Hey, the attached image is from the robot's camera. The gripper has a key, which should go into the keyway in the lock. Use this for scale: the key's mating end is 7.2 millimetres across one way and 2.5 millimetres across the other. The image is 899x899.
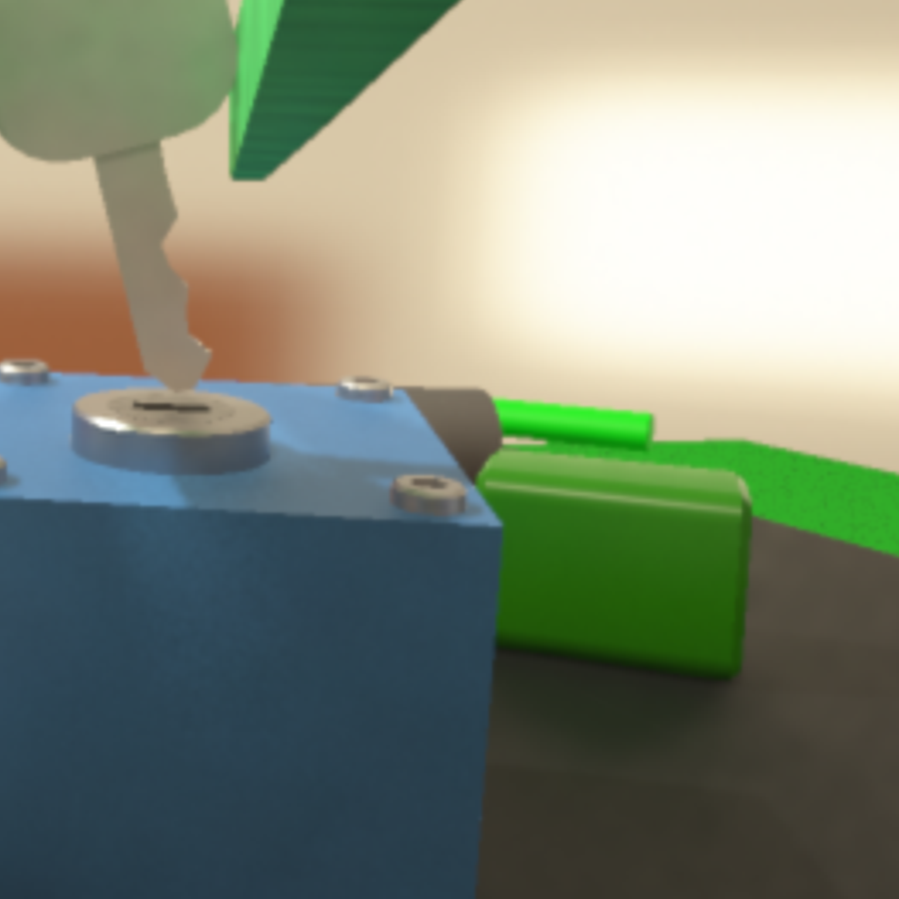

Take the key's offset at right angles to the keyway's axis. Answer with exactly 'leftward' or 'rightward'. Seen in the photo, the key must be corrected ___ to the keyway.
leftward
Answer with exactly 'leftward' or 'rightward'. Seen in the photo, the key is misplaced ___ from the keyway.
rightward
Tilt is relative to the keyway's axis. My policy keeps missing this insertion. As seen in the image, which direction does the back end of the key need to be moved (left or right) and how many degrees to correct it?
Right, 16 degrees
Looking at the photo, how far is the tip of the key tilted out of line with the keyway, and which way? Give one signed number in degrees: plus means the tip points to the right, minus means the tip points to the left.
16°
